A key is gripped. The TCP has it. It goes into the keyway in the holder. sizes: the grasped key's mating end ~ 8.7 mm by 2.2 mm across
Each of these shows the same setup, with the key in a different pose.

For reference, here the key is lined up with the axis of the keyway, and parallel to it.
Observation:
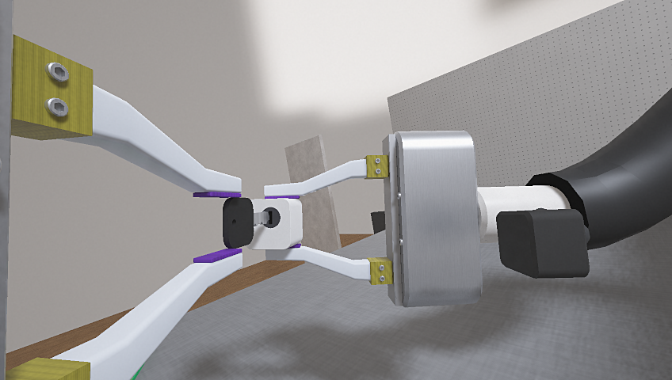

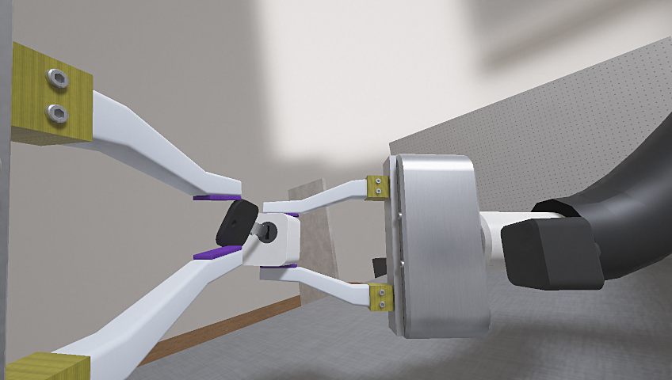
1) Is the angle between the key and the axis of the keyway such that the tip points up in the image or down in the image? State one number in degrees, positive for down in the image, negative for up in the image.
4
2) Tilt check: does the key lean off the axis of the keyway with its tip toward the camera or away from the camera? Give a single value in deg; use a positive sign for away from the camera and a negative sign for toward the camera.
2
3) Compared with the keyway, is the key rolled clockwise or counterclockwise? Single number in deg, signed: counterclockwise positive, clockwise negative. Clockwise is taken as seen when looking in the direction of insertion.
-22
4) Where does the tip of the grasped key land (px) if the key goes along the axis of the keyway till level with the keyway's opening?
(265, 232)

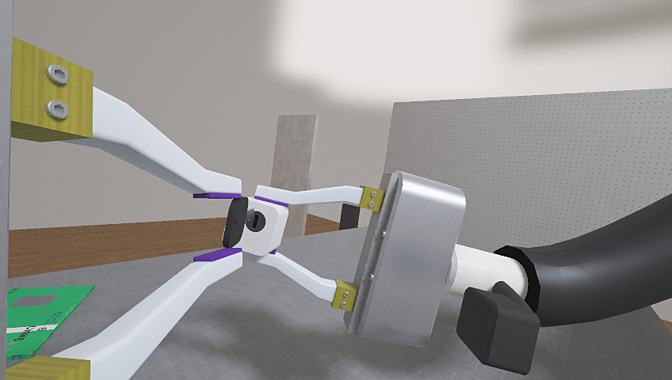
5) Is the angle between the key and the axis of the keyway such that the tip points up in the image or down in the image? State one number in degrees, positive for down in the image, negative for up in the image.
-4
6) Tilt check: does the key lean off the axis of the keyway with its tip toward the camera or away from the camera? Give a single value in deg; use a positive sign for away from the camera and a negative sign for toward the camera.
8
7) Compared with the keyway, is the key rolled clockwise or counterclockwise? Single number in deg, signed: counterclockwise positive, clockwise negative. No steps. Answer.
4
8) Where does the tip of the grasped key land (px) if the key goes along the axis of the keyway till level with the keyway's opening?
(253, 213)

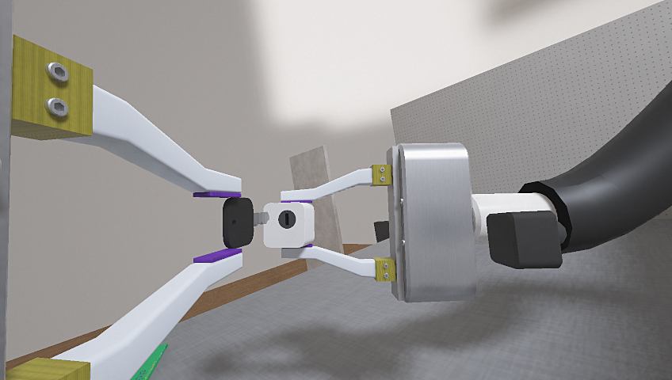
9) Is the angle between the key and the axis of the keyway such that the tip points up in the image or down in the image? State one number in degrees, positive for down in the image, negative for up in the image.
-2
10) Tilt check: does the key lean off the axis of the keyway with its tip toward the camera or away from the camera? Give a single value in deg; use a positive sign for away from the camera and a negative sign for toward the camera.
0
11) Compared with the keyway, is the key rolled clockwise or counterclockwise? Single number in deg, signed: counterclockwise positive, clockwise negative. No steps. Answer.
0
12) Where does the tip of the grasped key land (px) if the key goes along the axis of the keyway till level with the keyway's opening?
(284, 217)

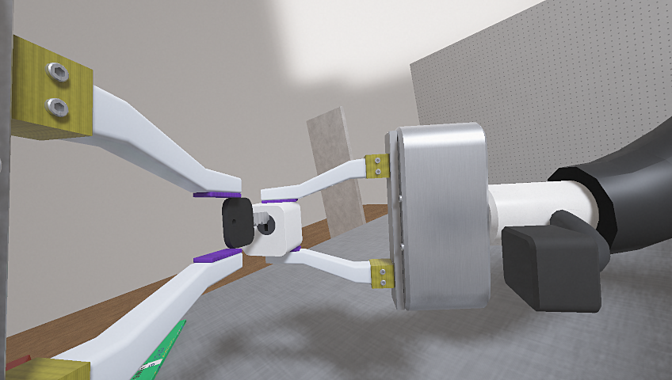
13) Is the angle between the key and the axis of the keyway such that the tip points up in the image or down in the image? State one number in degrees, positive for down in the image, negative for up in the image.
4
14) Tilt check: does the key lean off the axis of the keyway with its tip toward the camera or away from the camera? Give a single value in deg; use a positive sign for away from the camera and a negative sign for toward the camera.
7
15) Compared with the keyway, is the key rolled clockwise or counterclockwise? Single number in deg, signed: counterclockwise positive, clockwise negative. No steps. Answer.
3
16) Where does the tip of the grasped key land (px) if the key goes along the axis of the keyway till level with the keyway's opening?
(268, 217)
